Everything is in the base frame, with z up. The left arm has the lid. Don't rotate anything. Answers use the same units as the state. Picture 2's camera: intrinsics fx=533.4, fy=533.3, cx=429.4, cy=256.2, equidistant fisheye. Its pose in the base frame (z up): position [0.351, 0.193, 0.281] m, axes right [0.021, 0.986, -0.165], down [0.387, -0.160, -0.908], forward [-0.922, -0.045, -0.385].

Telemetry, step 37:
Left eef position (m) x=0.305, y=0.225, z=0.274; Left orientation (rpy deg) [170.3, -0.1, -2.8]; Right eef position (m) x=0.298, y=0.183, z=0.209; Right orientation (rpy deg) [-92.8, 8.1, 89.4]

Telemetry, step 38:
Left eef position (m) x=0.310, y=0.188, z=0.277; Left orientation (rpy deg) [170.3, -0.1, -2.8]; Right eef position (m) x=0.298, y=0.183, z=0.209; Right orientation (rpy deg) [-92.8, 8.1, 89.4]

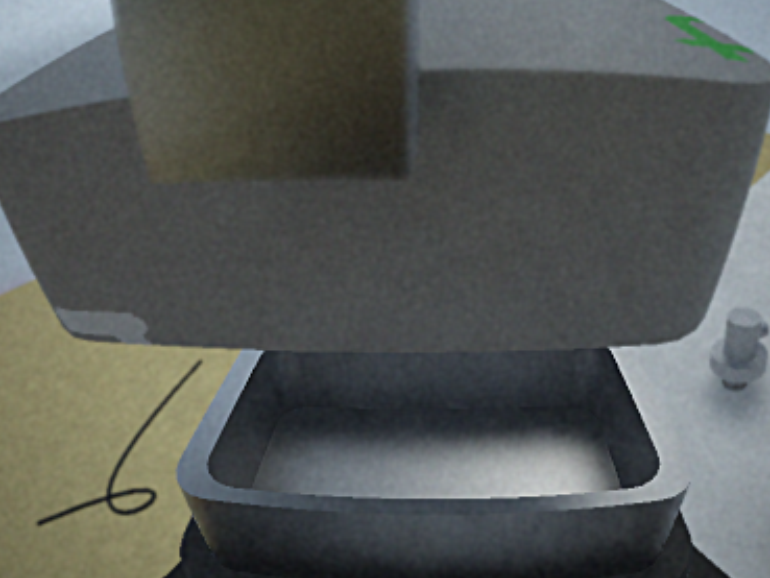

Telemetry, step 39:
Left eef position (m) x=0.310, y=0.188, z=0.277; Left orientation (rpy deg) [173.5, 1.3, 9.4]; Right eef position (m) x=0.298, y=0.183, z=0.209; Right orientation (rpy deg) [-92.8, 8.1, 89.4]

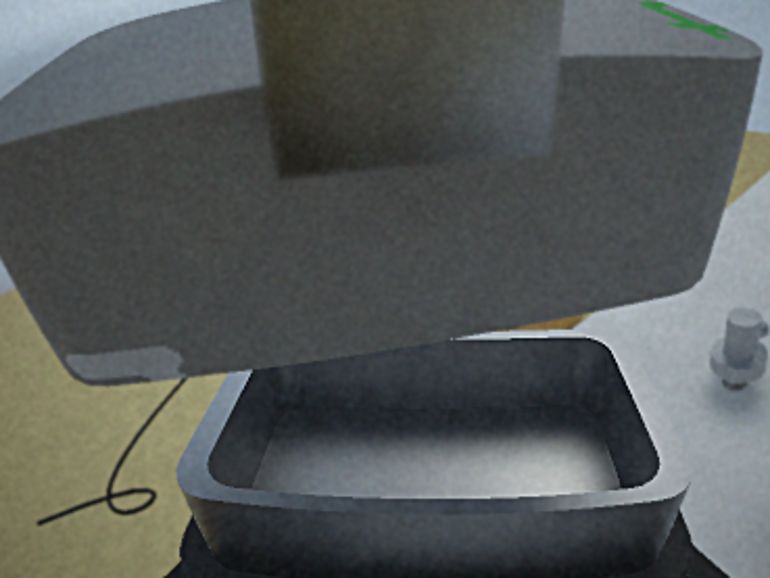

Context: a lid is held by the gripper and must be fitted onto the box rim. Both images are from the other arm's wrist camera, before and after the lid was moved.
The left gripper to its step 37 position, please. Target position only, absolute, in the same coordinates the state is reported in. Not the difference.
x=0.305, y=0.225, z=0.274

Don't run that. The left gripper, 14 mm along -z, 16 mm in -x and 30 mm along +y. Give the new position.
x=0.294, y=0.218, z=0.263
